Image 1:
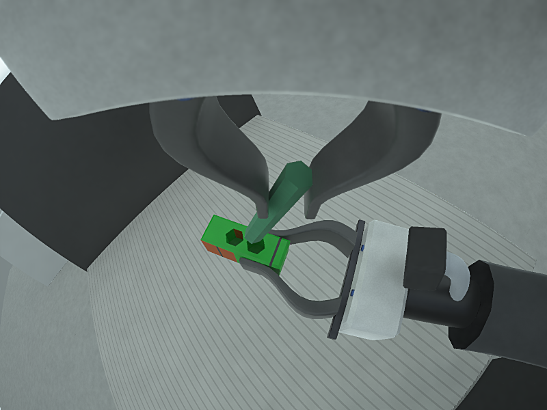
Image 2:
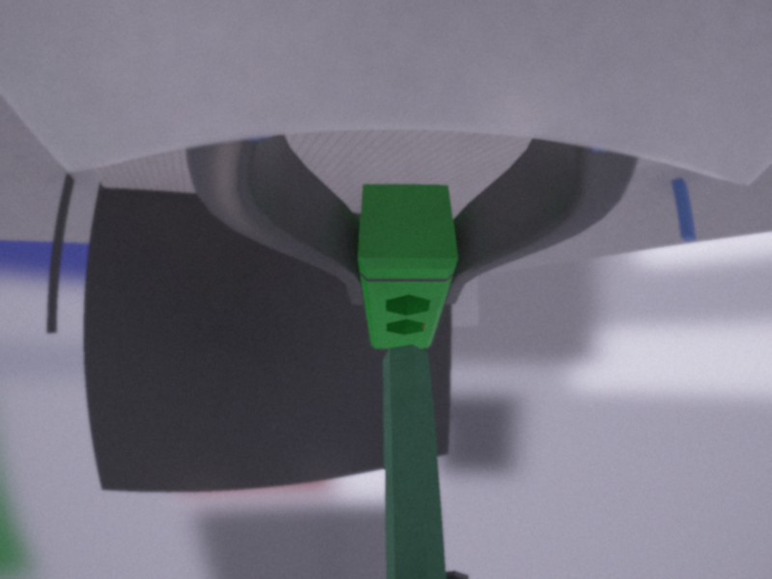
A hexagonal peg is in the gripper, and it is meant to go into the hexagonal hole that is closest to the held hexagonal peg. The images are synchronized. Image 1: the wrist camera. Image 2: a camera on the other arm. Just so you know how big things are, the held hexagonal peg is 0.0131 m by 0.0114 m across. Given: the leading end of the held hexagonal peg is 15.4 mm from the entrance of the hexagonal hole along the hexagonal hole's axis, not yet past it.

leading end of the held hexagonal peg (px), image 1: [252, 235]
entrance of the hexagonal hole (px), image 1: [255, 244]
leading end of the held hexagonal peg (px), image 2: [405, 356]
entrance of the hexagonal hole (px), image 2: [407, 305]
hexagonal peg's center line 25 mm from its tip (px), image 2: [409, 439]
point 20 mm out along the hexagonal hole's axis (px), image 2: [409, 370]
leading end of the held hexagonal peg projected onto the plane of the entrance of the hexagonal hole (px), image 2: [404, 308]
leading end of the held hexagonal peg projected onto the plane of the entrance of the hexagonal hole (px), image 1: [254, 243]
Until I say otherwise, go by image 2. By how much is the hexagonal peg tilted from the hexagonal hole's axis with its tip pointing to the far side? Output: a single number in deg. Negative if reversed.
+17.2
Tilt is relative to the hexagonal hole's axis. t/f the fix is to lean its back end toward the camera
false
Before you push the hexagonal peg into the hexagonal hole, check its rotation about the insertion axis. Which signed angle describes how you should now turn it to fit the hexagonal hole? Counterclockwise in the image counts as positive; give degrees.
+16.9°
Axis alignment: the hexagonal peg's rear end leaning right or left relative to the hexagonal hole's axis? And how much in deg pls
2.0 deg right
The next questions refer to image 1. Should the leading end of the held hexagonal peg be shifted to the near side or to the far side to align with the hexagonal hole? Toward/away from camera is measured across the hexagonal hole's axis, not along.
near side
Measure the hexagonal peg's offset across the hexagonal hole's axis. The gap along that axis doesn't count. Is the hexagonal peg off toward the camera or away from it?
away
